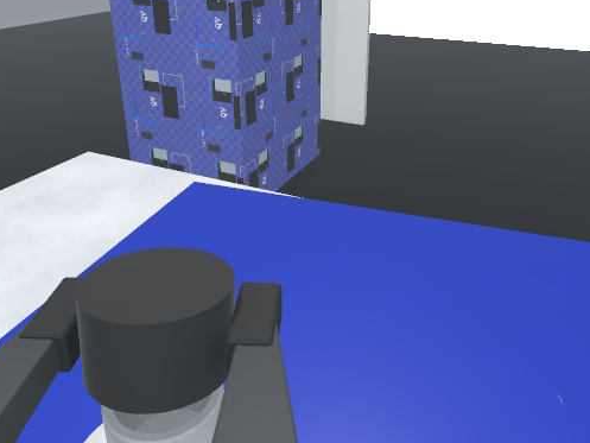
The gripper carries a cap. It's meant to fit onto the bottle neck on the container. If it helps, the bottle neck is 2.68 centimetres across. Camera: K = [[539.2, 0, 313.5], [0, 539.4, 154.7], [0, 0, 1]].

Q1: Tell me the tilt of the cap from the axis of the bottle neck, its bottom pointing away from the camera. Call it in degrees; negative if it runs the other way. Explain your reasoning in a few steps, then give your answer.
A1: If it were straight, the cap would be seen about 48° from end-on
It's seen about 54° from end-on
Its top leans 54 - 48 = 6° further from the camera, so its bottom points nearer to the camera
Answer: -6

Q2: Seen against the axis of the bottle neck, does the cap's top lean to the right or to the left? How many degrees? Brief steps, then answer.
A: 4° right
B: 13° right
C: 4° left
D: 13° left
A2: Bottom at (161,361)
10 mm back along its center line: (160,322)
If it were straight, that would be at (157,325)
The difference has a component of 3.3 px to the right
At about 4.91 px/mm, that's 3.3 / 4.91 = 0.7 mm
Its top leans asin(0.7 / 10) = 4° that way, so its bottom points to the left
Answer: A
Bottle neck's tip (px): (163,391)
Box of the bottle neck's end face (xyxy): [103, 351, 220, 440]
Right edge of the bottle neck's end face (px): (219,377)
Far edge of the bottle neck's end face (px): (158,353)
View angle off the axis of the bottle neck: 45°
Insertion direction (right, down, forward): [-0.01, 0.92, 0.38]
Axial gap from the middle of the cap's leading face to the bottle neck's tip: 8.8 mm
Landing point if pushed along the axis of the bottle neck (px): (165,391)
